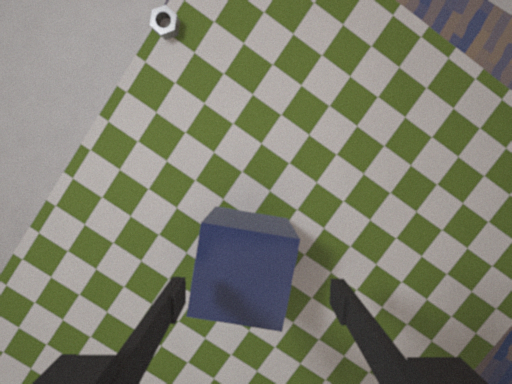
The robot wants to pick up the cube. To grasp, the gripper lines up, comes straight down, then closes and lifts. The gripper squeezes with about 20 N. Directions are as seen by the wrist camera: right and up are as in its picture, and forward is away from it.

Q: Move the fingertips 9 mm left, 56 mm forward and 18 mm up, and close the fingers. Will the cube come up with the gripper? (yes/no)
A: yes

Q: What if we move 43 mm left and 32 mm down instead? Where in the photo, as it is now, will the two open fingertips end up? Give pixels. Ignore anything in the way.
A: (107, 349) and (251, 350)
